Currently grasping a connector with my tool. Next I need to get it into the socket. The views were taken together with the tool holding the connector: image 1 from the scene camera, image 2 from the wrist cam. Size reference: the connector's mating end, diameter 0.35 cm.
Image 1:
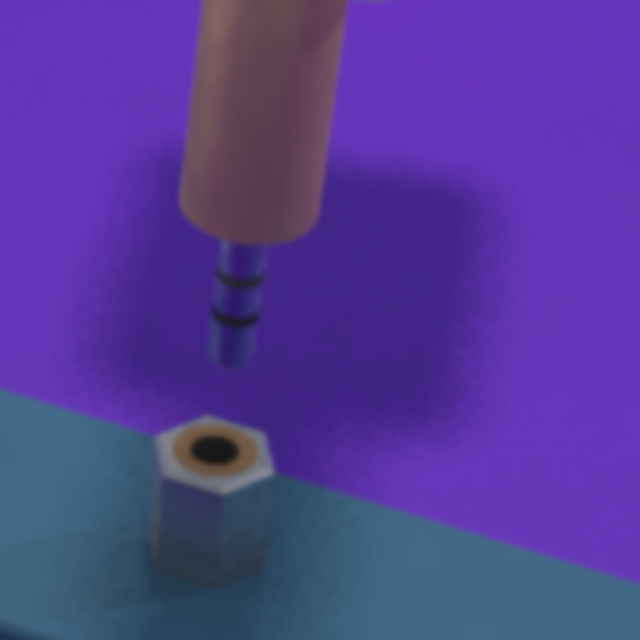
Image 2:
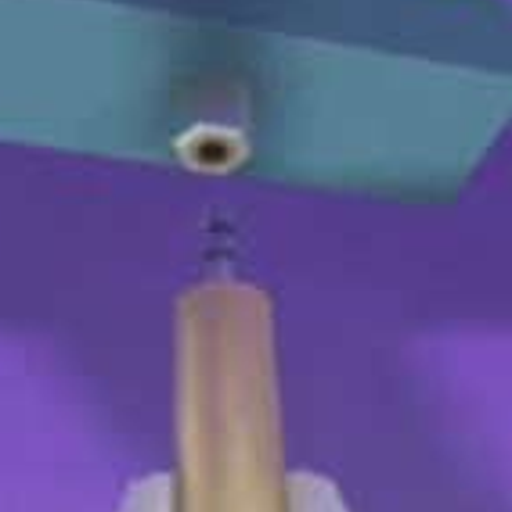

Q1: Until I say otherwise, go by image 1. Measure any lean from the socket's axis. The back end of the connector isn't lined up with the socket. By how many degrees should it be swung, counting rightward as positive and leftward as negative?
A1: -2.0°
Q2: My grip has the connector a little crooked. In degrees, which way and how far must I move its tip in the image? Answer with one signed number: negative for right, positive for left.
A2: -2.0°
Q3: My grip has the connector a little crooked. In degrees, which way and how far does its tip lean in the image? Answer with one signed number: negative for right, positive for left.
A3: 2.0°
